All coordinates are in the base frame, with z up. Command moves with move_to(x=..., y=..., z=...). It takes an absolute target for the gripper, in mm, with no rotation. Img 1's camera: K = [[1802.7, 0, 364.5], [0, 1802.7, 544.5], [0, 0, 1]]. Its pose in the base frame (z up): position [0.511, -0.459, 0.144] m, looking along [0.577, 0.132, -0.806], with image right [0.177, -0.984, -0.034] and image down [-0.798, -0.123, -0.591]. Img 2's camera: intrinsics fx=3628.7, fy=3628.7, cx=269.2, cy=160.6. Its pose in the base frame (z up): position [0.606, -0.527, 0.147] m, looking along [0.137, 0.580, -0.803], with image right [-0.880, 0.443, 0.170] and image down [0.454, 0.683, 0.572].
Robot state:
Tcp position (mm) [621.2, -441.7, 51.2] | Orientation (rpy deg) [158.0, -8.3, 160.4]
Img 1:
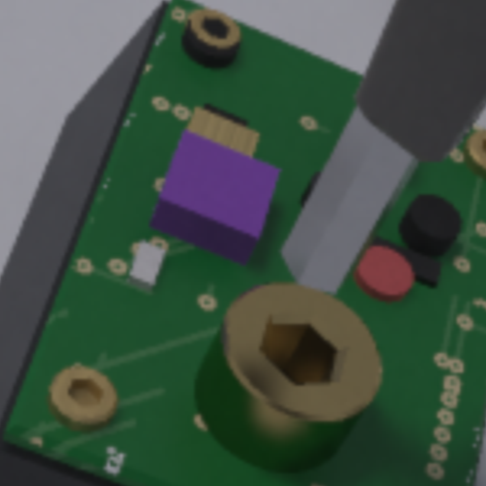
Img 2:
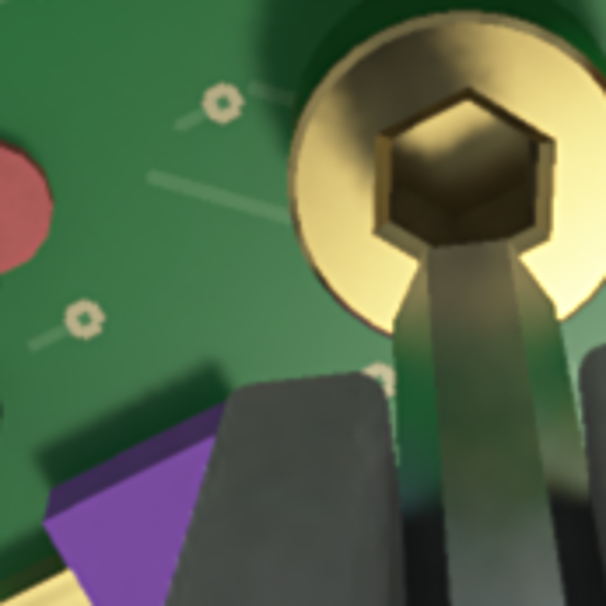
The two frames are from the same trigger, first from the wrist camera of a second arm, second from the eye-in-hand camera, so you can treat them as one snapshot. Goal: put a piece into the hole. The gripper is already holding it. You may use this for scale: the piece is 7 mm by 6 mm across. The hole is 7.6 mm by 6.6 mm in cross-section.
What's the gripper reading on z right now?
51.2
